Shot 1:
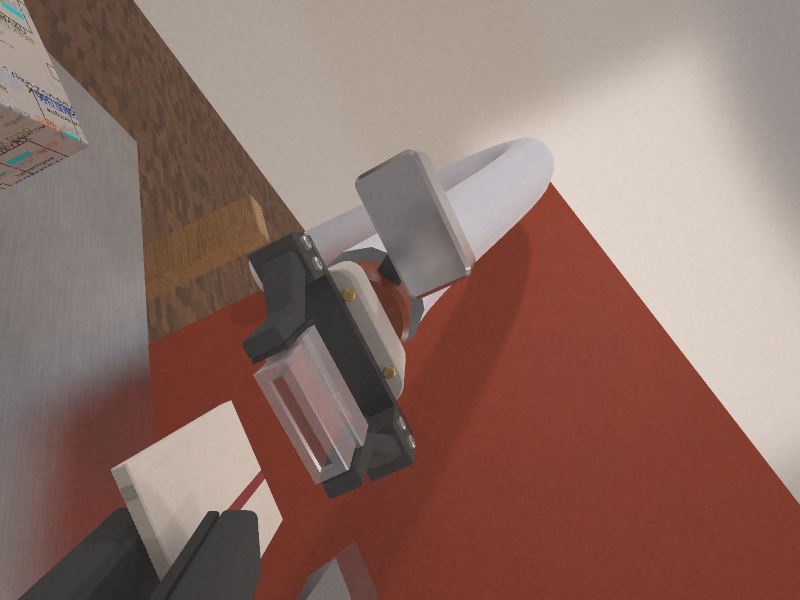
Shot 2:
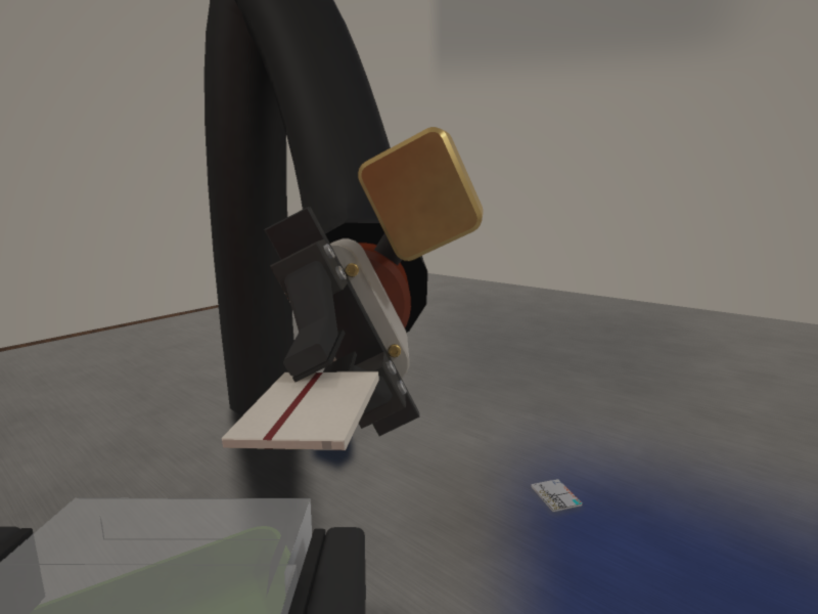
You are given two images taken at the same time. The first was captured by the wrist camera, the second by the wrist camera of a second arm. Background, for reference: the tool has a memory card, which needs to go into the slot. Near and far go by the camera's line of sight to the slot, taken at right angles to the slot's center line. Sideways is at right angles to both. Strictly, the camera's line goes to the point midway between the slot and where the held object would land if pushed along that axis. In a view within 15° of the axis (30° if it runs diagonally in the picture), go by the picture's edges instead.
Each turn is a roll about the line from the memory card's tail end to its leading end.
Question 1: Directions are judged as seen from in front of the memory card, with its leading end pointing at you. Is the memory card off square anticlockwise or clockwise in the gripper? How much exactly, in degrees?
23.3° clockwise

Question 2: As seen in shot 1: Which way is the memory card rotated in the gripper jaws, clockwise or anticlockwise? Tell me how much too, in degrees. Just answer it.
23.3° anticlockwise

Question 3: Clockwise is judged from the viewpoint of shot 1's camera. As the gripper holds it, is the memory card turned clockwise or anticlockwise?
anticlockwise

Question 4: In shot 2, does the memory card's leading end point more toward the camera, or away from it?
toward
